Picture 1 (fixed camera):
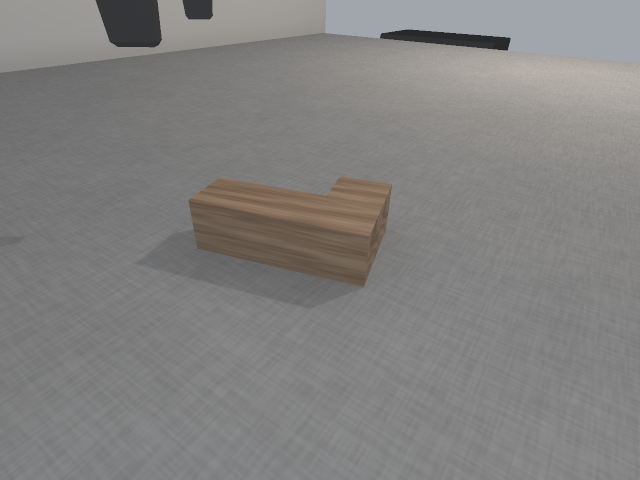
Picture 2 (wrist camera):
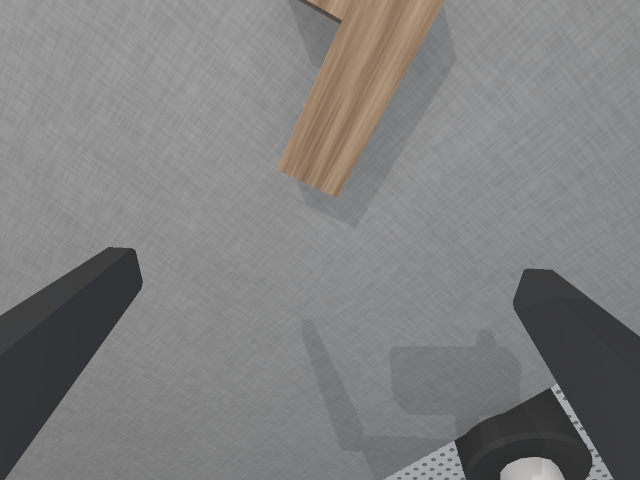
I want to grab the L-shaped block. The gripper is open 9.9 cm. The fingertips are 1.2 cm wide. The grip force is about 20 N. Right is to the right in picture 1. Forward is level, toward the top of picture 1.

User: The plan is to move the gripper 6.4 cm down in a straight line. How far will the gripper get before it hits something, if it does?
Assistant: All the way
